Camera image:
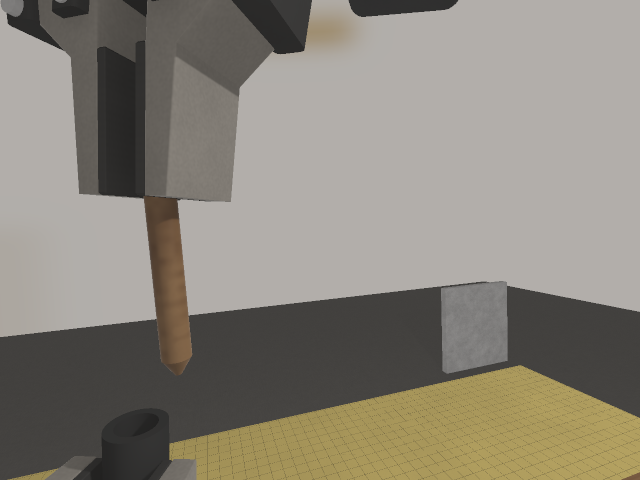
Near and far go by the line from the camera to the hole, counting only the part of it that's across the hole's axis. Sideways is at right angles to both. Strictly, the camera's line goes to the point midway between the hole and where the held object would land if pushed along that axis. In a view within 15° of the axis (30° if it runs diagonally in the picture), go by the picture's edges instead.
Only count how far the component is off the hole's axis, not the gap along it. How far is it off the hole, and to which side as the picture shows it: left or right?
9.2 mm to the right
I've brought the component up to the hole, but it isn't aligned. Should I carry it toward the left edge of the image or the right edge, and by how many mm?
The left edge, 9.2 mm
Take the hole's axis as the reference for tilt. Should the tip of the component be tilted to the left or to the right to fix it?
The tip should be tilted to the left.
